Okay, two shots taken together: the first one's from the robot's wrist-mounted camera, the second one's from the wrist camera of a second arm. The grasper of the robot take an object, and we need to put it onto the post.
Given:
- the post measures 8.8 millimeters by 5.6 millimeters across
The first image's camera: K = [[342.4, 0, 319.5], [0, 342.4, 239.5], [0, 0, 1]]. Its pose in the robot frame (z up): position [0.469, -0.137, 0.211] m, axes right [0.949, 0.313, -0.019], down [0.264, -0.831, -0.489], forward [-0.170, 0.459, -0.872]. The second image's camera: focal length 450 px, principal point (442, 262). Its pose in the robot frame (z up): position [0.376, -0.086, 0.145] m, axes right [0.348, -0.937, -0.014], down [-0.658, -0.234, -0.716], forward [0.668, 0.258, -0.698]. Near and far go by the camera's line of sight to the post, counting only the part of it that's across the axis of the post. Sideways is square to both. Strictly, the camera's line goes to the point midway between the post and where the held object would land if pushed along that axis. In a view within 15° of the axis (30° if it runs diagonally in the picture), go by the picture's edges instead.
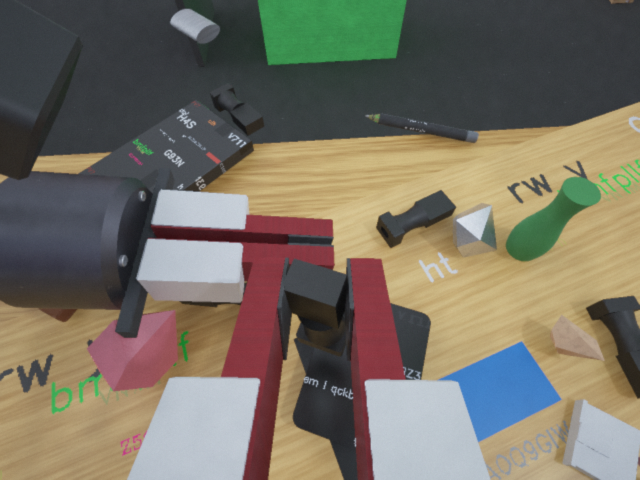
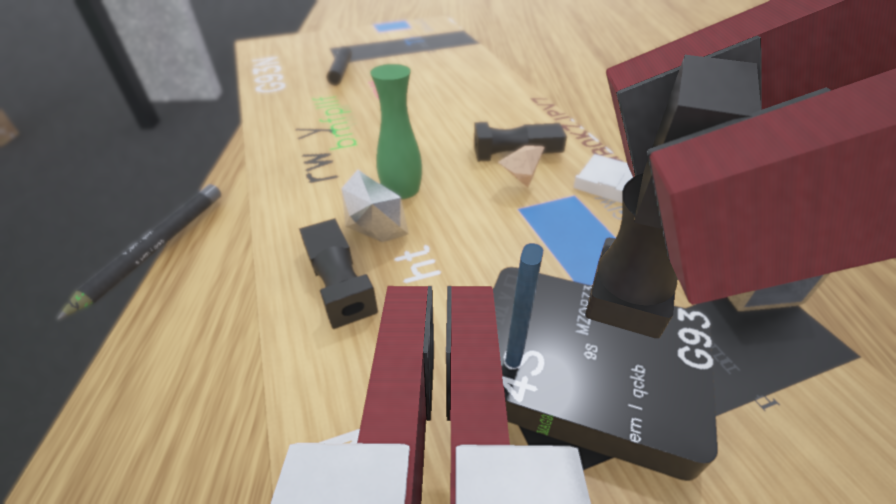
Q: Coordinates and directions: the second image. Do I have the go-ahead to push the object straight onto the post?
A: Not yet. Tilt the object's upper end 4° away from the camera, pivoting on its bottom. Roll it 2° counterclockwise, as seen from its upper end. Shift the object 25 mm left and 8 mm away from the camera. Then push it straight on.

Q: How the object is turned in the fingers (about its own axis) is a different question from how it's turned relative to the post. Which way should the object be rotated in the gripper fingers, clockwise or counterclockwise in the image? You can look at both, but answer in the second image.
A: Counterclockwise

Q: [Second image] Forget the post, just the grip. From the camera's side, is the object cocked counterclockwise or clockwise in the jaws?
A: clockwise

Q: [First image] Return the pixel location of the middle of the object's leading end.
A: (326, 330)

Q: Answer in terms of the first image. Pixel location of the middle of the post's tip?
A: (361, 287)

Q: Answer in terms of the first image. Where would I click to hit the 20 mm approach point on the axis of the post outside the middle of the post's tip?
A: (365, 269)

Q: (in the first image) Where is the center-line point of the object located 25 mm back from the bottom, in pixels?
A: (321, 311)

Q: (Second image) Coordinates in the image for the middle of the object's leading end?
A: (627, 296)

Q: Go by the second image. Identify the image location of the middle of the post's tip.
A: (532, 253)

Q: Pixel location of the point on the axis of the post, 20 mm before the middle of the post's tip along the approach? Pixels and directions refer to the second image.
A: (542, 192)

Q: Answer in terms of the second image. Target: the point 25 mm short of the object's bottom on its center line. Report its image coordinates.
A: (660, 218)

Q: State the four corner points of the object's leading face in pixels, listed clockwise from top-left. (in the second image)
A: (598, 258), (667, 276), (660, 340), (583, 318)

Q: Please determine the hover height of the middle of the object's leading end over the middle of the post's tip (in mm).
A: 2

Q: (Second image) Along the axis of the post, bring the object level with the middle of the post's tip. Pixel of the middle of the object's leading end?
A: (624, 301)

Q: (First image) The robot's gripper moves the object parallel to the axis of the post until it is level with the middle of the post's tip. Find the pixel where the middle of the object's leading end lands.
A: (326, 332)

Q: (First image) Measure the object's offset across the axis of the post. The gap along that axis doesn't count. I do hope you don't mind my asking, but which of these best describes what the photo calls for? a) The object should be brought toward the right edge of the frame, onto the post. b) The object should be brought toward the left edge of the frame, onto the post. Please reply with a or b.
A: a
